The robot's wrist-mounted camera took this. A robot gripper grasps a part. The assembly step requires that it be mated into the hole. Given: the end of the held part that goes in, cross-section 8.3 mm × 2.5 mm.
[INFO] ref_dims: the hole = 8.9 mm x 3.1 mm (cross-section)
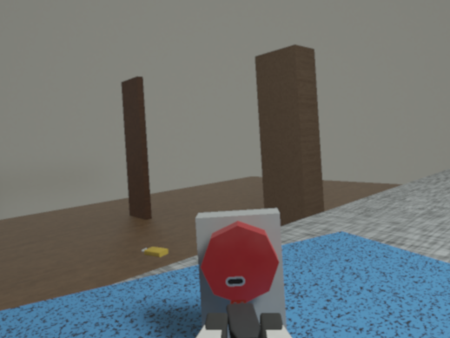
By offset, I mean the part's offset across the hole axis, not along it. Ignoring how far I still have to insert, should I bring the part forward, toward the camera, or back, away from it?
I should bring it forward.
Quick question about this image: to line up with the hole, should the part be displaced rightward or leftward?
It should be displaced leftward.
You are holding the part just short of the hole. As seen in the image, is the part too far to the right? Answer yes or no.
Yes
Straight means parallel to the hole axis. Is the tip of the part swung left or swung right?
It's swung left.
